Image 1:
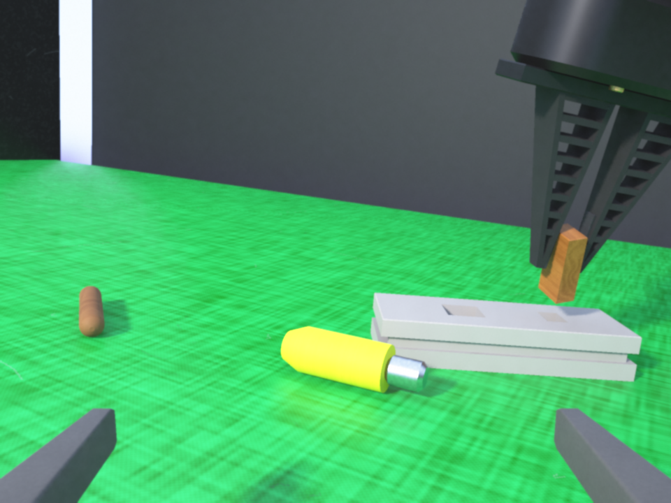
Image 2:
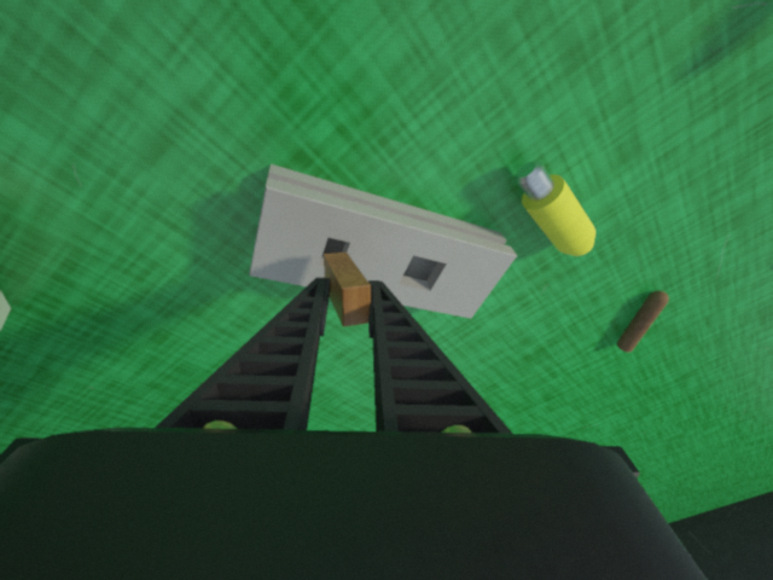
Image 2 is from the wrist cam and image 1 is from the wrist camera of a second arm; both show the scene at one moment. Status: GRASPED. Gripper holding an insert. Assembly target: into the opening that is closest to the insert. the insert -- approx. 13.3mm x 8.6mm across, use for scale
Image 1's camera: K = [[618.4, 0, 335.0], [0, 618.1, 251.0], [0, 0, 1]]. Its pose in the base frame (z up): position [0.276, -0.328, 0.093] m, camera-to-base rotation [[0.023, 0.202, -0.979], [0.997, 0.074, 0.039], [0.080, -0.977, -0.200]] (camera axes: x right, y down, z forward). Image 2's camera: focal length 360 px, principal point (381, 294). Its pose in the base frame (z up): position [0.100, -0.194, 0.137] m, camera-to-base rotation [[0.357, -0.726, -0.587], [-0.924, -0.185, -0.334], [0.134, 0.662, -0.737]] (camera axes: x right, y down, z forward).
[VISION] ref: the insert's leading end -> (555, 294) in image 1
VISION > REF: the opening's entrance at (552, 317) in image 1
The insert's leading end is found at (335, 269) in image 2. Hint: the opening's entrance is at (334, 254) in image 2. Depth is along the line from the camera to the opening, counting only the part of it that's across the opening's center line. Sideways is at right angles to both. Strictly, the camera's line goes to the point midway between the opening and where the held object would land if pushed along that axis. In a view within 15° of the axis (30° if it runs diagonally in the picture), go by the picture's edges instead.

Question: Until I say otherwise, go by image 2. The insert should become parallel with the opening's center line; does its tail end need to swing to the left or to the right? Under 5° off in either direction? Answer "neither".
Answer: Left
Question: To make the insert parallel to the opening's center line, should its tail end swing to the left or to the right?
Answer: Left
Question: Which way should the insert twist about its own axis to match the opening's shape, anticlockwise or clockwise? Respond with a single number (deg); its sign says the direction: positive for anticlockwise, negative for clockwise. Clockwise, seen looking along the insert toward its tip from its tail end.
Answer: -16
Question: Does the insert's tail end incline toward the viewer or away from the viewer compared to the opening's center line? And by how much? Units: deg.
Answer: Toward, 15°
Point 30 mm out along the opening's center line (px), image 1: (562, 249)
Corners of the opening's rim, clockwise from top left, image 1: (536, 311), (556, 313), (568, 322), (547, 321)
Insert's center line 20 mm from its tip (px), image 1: (563, 254)
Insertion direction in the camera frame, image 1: [-0.08, 0.98, 0.20]
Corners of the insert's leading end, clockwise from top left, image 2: (324, 254), (345, 252), (346, 283), (325, 285)
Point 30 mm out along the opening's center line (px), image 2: (337, 306)
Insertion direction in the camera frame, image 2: [-0.13, -0.66, 0.74]
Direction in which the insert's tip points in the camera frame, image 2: [-0.31, -0.42, 0.85]
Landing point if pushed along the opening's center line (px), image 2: (334, 253)
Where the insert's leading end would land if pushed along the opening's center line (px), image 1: (552, 317)
